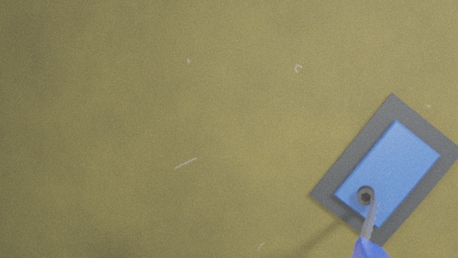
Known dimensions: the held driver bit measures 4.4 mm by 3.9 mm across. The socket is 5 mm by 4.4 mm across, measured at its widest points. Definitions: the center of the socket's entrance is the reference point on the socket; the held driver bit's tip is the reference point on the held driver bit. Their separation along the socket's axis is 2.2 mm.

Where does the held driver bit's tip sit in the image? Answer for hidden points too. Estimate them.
(375, 202)
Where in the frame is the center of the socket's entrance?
(365, 197)
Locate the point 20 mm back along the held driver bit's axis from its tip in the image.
(369, 223)
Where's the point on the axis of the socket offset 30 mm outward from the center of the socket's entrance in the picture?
(365, 219)
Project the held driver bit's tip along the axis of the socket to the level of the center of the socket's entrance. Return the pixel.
(374, 201)
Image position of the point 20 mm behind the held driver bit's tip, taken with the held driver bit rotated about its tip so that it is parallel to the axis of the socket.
(375, 217)
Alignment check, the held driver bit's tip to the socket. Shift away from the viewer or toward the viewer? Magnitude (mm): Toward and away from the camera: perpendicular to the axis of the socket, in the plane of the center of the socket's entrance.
2.2 mm toward
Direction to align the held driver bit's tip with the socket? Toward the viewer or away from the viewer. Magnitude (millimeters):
2.2 mm toward
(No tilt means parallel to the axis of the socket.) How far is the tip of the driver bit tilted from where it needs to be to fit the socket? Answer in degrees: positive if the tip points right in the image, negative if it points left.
+8°
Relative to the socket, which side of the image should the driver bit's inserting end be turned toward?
Left
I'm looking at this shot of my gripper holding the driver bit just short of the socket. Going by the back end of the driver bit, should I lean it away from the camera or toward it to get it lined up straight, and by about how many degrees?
Toward the camera, 8°
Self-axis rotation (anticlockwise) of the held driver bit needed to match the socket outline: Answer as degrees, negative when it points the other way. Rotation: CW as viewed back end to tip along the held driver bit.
0
